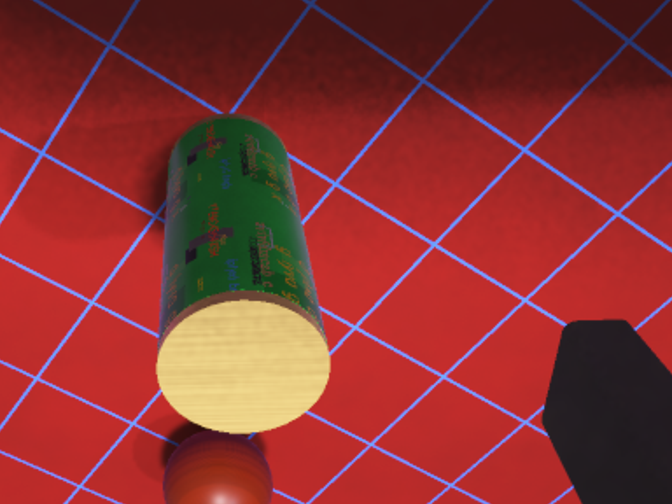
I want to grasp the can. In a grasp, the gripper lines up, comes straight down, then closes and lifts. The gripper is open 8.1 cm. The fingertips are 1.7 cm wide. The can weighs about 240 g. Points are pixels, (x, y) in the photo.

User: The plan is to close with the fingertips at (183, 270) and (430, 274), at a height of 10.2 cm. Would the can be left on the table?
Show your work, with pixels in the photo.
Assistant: Way in: a finger hits the can at (177, 351).
Answer: Yes
